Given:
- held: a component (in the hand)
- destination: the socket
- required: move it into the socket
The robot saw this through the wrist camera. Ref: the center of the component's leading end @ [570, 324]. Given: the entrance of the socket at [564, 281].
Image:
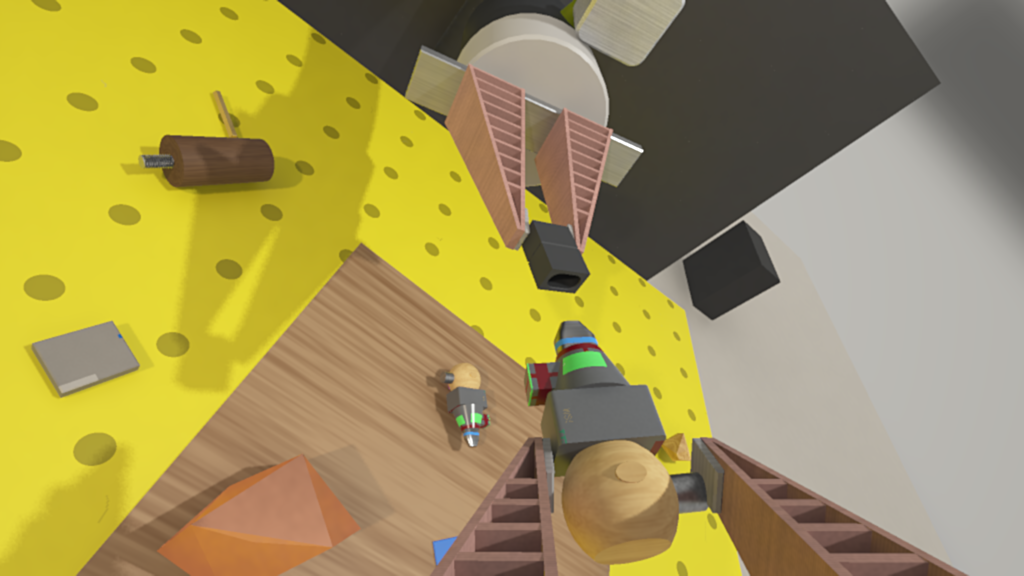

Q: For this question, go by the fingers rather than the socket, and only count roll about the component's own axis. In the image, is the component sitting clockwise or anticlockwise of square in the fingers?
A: clockwise
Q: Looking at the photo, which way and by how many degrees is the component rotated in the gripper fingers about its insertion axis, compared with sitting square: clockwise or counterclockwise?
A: clockwise, 6°
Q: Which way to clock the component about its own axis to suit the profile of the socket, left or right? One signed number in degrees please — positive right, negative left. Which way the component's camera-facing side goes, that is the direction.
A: 21
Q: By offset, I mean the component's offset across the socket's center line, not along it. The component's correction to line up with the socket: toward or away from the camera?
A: Away
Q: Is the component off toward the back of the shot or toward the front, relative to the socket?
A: Toward the front
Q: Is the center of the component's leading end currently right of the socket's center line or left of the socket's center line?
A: Left
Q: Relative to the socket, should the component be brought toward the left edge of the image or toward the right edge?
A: It should be brought toward the right edge.
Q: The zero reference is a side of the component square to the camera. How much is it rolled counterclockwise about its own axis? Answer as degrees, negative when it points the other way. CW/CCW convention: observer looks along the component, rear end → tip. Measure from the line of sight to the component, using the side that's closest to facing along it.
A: -19
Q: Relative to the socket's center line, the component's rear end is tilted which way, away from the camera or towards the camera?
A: Towards
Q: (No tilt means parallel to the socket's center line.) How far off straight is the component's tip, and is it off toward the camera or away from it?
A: 7°, away from the camera
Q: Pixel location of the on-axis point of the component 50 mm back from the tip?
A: [622, 513]
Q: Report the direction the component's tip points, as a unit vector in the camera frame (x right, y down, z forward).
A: [-0.13, -0.71, 0.69]
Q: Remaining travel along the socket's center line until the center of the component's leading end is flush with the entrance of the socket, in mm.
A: 27.4 mm
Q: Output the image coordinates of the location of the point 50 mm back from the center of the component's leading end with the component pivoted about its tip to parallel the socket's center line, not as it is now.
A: [646, 515]
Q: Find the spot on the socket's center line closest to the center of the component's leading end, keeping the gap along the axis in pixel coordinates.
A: [592, 350]
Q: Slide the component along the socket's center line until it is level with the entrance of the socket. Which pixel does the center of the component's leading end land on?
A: [541, 251]
